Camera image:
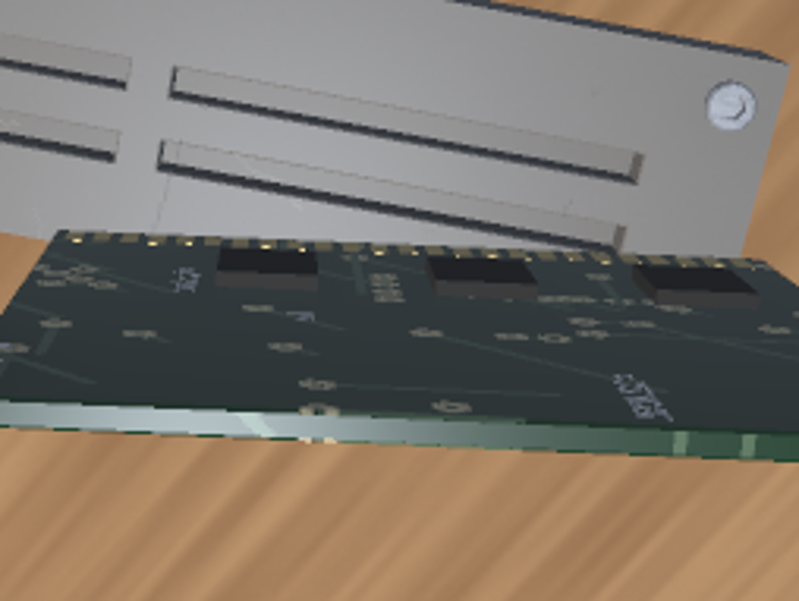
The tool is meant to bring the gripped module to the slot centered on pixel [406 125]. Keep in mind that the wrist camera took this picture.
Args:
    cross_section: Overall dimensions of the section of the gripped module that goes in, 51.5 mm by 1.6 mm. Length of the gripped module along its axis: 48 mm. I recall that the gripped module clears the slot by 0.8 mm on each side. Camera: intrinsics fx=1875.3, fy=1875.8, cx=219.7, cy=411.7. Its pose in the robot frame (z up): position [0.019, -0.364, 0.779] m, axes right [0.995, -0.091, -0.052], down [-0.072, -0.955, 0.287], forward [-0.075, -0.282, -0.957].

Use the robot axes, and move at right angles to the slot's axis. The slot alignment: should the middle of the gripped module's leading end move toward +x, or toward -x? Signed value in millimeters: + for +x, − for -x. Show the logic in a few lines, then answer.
Move to the right ≈ 3.2 mm, along [1.00, -0.09, 0.00]
Move toward the bottom of the picture ≈ 1.0 mm, along [-0.09, -1.00, 0.00]
x: 3.2 × 1.0 + 1.0 × -0.09 = 3.1 mm
Answer: 3.1
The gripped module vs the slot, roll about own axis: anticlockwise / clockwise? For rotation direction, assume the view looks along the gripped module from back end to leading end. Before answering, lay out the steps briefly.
Across its leading end, its midline runs from [66, 240] to [751, 269]
Matched to the slot, that would run from [70, 193] to [742, 316]
So it's rolled about 8° anticlockwise
Answer: anticlockwise
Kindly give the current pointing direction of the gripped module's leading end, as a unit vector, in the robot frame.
[-0.02, -0.02, -1.00]
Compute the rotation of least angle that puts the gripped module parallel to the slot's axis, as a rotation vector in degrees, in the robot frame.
[1, -1, 0]
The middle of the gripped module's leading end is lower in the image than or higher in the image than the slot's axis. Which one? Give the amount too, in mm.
1.0 mm higher
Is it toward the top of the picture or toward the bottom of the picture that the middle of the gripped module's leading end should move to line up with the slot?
down
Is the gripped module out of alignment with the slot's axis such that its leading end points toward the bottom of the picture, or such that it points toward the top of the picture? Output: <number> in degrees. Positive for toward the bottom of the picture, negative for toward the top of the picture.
1
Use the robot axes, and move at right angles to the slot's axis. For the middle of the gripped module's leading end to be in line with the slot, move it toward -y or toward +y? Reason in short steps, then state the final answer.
Move to the right ≈ 3.2 mm, along [1.00, -0.09, 0.00]
Move toward the bottom of the picture ≈ 1.0 mm, along [-0.09, -1.00, 0.00]
y: 3.2 × -0.09 + 1.0 × -1.0 = -1.3 mm
Answer: -y
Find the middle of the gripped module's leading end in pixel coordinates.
[407, 254]
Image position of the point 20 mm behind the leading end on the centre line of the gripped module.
[428, 312]
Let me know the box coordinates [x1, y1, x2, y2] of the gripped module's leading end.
[66, 229, 752, 279]
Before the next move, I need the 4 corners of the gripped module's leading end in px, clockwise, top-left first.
[66, 229], [752, 258], [750, 279], [66, 251]
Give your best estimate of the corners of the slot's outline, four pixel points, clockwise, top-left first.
[174, 67], [644, 154], [637, 183], [169, 96]
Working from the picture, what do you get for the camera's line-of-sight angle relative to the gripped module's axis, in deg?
11
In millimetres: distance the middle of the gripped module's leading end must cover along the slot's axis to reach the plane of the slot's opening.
Unclear from nearly end-on: roughly 55 to 77 mm. A side view would help.
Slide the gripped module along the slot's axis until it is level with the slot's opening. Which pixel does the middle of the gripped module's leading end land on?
[378, 116]
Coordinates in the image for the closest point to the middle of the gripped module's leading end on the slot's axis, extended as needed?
[450, 269]
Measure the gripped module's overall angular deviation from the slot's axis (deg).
2
